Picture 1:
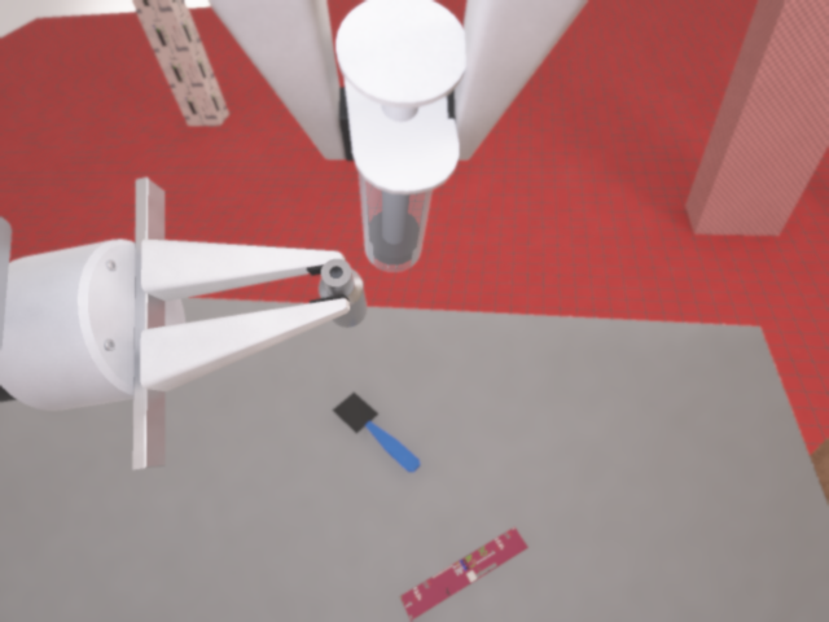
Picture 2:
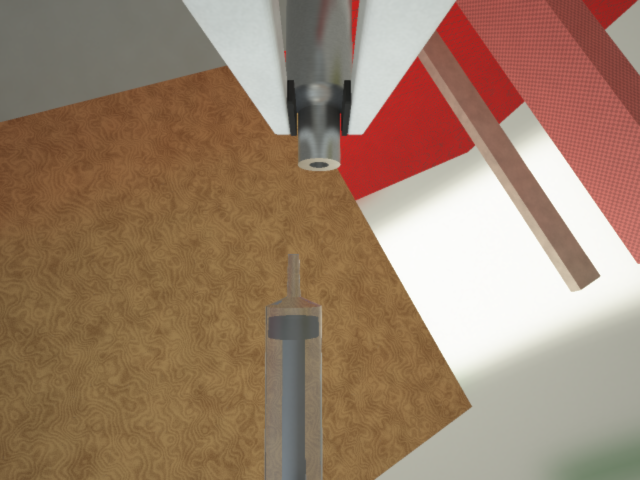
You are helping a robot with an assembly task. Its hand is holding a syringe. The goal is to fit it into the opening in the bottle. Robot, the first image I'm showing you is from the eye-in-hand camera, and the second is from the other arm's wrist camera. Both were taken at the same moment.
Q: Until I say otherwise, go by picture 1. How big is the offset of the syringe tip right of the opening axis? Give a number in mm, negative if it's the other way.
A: 21.5

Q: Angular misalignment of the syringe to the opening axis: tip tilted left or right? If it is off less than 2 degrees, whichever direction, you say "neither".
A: neither

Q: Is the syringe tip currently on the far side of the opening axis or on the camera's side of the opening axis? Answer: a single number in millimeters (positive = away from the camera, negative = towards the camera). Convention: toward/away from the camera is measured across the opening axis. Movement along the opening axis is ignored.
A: -9.6

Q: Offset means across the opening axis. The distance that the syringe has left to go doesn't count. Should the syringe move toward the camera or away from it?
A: away
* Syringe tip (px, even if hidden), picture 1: (392, 264)
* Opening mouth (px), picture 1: (336, 272)
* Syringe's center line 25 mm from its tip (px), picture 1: (393, 235)
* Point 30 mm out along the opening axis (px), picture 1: (326, 242)
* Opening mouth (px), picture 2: (319, 164)
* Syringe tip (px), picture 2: (293, 254)
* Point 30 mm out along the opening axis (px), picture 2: (319, 270)
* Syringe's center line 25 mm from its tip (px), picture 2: (293, 330)
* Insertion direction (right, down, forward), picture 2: [0.00, -0.99, 0.11]
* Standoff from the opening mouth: 23.9 mm
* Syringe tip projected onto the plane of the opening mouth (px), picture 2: (294, 184)
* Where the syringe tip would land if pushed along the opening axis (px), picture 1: (392, 286)

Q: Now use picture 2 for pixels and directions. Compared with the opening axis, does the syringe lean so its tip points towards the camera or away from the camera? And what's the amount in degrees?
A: 1.1 degrees towards

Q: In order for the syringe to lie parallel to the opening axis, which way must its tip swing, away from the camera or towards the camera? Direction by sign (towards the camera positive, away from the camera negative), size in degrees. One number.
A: -1.1

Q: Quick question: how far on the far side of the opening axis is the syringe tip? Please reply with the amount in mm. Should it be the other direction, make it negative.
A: 22.3

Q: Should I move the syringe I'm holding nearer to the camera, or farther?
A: I should move it nearer.

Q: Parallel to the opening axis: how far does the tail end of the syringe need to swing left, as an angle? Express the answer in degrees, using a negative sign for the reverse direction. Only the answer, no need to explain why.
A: 0.4
